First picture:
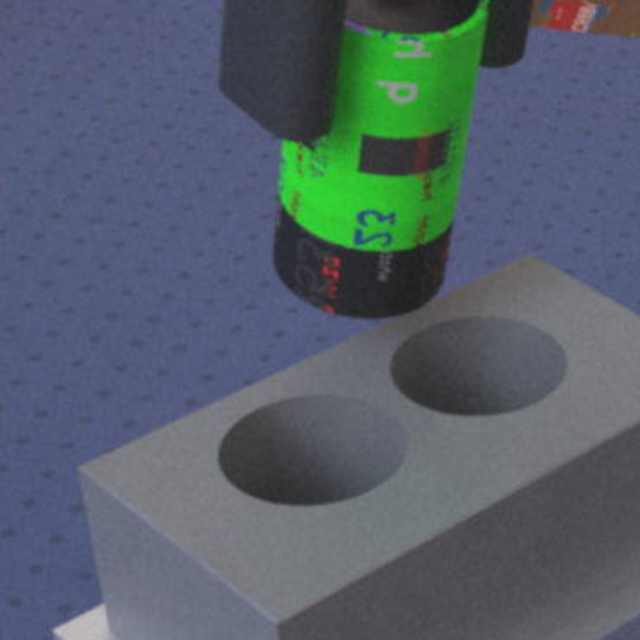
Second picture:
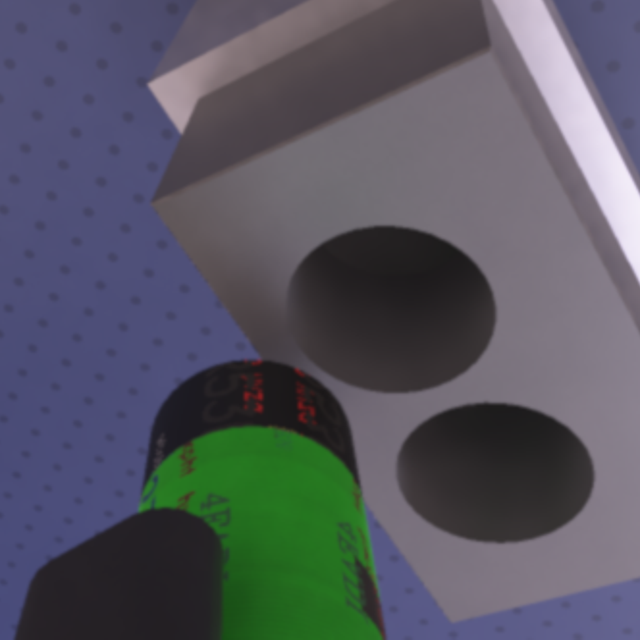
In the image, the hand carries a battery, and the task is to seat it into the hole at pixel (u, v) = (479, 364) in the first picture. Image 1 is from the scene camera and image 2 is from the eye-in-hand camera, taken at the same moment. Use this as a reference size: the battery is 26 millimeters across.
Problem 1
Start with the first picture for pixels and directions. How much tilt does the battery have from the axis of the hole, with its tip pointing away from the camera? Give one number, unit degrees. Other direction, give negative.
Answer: 8
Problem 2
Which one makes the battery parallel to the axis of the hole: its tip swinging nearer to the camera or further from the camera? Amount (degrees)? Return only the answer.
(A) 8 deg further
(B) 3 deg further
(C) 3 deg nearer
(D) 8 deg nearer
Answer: D
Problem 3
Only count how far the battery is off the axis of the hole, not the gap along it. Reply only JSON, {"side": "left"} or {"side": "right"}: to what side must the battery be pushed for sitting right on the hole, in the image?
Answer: {"side": "right"}
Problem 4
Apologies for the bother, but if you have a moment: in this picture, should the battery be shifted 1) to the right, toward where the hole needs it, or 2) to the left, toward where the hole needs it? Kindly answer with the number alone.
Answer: 1
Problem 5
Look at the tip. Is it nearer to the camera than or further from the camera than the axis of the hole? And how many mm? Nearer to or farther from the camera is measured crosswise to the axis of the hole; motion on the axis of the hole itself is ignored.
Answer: Further, 14.8 mm
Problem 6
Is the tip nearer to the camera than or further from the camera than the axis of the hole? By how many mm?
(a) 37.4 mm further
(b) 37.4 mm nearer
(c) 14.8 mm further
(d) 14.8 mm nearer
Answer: c
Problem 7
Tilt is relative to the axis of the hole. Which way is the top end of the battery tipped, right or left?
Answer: It's tipped right.
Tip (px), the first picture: [359, 265]
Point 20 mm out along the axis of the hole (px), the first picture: [473, 251]
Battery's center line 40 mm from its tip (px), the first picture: [387, 45]
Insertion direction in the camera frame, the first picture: [-0.05, 0.80, 0.60]
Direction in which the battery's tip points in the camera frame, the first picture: [-0.23, 0.71, 0.67]
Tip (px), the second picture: [251, 445]
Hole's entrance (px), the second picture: [388, 313]
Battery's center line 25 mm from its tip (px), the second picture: [252, 605]
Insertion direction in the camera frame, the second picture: [0.14, -0.43, 0.89]
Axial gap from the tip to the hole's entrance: 9.7 mm
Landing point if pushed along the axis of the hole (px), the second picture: [261, 391]
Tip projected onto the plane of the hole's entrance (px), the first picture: [363, 318]
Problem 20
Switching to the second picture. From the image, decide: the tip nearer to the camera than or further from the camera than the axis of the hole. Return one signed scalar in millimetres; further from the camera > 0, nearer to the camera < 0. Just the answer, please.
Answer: 16.3
